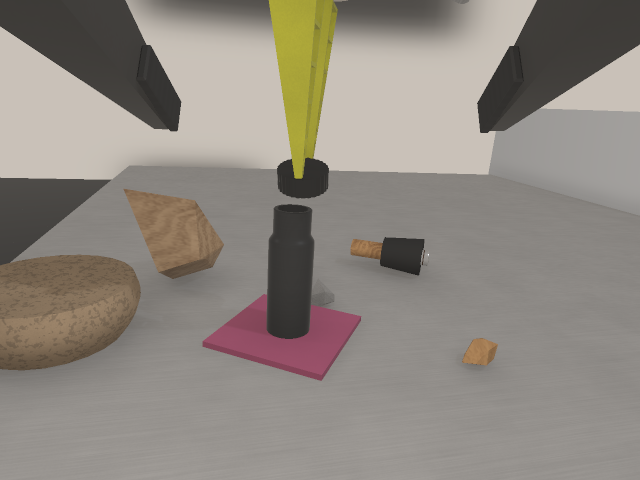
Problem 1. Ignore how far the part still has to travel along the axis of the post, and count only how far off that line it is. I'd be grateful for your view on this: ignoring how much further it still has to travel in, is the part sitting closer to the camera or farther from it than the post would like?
closer

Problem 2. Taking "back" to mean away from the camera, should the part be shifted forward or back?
back

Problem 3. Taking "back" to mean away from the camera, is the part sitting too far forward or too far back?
too far forward

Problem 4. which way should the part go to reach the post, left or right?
left

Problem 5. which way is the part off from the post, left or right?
right

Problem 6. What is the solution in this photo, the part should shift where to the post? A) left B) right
A

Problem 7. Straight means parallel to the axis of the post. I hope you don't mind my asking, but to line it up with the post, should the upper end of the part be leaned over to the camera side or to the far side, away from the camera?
Far side

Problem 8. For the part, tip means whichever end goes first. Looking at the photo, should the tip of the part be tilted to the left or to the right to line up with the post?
To the left.

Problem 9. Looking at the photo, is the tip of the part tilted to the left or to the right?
To the right.
